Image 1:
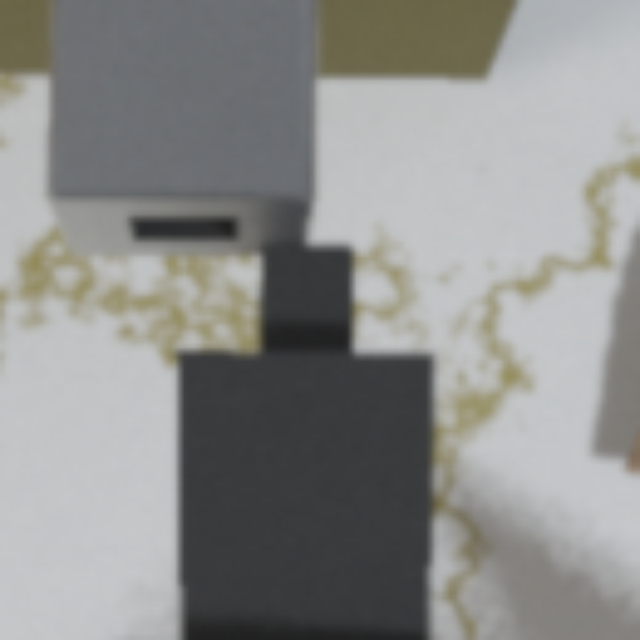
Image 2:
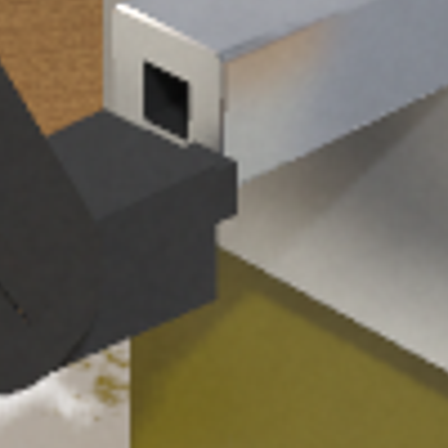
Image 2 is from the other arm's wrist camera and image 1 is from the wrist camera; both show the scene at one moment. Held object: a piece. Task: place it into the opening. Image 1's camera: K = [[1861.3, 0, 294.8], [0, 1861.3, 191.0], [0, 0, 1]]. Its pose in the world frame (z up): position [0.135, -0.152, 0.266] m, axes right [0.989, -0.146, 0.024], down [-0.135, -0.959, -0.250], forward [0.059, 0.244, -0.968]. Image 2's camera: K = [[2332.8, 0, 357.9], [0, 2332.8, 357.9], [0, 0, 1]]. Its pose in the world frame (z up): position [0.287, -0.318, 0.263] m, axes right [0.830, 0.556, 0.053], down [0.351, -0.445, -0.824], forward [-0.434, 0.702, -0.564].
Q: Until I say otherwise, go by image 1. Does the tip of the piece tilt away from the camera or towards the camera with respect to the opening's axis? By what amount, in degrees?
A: away, 0.5°
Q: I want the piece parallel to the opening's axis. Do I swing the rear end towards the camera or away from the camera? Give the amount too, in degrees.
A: away, 0.5°
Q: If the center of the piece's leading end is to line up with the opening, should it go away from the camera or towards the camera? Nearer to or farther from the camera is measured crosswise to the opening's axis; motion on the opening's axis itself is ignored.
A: towards
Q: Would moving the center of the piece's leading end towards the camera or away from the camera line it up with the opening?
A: towards
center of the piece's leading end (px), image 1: (306, 253)
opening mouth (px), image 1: (184, 229)
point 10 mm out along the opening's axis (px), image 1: (182, 360)
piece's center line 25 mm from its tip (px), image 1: (305, 575)
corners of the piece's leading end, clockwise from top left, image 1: (260, 243), (353, 243), (351, 264), (262, 263)
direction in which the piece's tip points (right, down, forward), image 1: [0.01, -0.97, 0.26]
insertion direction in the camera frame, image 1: [0.00, -0.97, 0.25]
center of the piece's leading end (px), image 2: (217, 177)
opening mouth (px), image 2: (165, 100)
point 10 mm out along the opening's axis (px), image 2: (104, 127)
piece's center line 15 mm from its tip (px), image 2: (125, 220)
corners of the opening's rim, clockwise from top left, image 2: (142, 58), (189, 82), (188, 142), (142, 118)
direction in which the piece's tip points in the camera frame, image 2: [0.68, -0.38, 0.63]
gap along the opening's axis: 0 mm
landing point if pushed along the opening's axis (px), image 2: (219, 176)
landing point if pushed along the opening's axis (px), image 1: (306, 249)
